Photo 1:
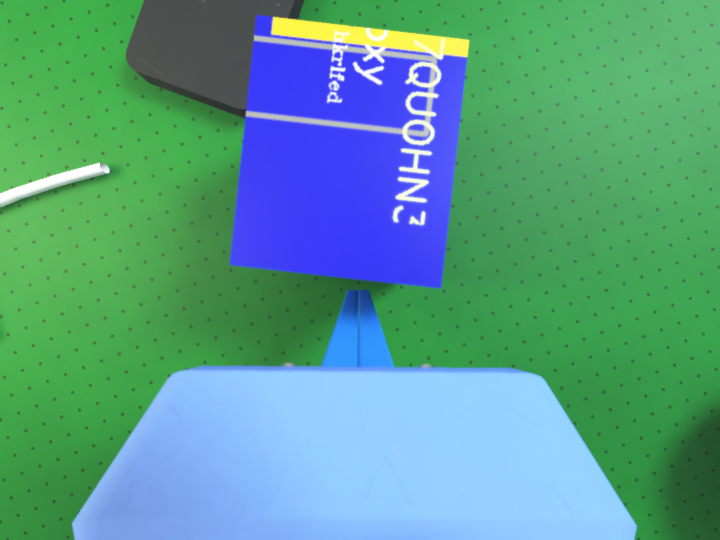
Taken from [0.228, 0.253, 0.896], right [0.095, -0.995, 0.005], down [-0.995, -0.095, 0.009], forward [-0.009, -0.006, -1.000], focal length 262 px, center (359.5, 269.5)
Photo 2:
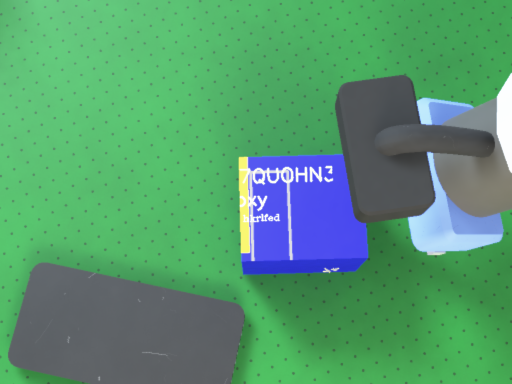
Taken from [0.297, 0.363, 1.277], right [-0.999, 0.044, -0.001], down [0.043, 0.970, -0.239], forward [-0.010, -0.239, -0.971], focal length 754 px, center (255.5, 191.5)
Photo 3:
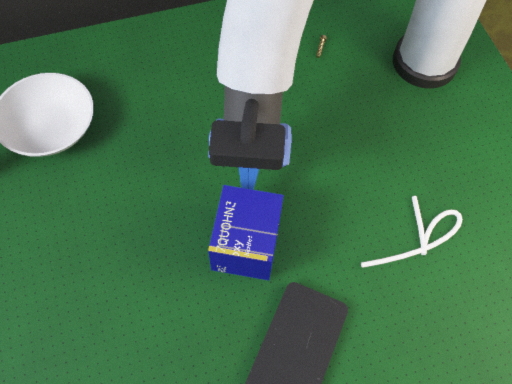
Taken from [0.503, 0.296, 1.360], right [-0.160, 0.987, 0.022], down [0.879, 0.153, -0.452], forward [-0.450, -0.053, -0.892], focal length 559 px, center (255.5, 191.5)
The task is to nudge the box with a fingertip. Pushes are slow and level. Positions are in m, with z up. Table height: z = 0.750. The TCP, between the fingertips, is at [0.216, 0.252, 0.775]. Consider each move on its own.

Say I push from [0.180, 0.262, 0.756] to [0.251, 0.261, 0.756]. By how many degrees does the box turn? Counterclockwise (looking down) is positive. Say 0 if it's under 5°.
0

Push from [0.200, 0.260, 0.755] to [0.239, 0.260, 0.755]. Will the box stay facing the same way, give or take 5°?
Yes

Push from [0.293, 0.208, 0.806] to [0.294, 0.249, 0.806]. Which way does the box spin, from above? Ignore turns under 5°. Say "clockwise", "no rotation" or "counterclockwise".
counterclockwise

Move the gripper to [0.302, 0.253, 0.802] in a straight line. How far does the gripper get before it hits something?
About 0.007 m

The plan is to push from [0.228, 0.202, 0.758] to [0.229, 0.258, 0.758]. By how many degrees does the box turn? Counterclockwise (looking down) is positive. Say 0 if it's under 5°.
-29

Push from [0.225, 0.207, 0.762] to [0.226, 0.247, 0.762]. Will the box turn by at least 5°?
Yes
